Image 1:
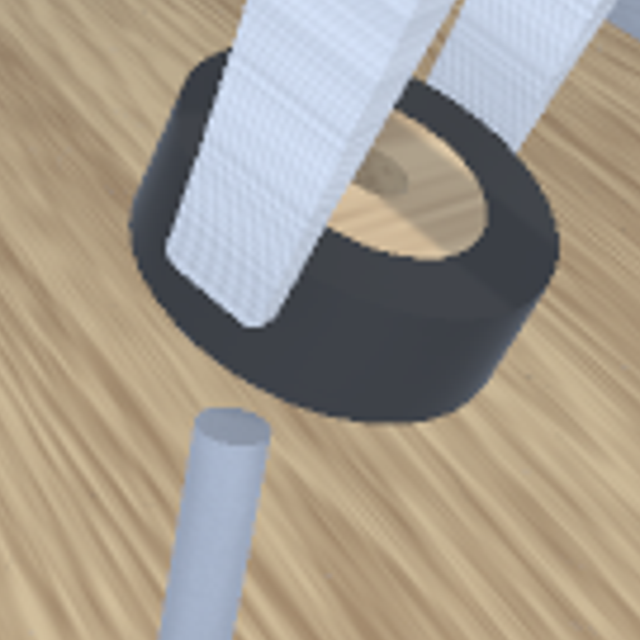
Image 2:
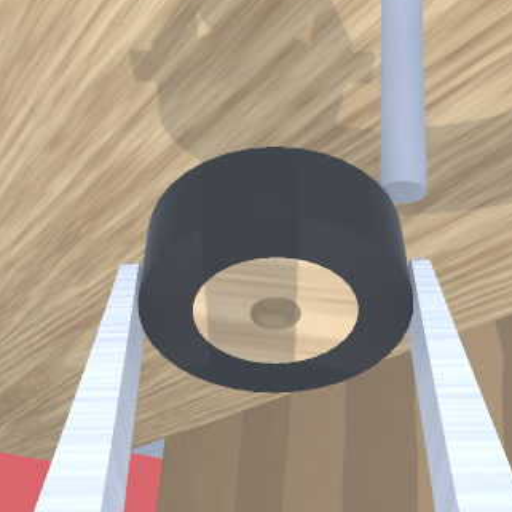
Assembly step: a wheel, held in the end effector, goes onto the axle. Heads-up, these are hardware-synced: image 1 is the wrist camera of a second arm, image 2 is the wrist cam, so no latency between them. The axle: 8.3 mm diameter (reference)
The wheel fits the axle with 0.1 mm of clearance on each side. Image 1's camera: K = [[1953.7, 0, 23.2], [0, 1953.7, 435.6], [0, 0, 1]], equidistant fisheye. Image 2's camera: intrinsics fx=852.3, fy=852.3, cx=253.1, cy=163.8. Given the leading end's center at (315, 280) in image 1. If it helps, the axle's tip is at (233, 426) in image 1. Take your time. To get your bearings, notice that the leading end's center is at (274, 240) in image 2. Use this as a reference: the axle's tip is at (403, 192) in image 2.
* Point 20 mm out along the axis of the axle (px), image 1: (262, 256)
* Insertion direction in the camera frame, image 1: [-0.10, 0.86, 0.50]
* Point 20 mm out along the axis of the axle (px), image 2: (404, 297)
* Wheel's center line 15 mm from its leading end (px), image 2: (275, 304)
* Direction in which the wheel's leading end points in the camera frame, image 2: [0.01, -0.66, 0.75]
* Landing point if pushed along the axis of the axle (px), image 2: (277, 200)
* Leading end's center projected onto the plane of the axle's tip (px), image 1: (303, 344)

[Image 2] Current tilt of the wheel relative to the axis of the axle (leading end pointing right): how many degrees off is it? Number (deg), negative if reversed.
-5

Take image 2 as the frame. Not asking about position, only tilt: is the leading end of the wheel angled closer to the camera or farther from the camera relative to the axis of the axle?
Farther

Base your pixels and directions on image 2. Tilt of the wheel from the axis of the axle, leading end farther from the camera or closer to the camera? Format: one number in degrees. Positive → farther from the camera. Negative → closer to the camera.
+18

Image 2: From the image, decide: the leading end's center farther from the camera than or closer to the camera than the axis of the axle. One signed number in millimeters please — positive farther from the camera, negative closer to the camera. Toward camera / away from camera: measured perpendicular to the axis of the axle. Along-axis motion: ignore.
+4.8

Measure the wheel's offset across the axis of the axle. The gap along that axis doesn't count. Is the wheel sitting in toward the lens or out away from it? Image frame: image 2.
out

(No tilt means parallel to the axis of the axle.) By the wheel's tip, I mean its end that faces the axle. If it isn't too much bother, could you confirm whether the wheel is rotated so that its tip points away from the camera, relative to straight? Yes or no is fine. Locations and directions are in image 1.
Yes
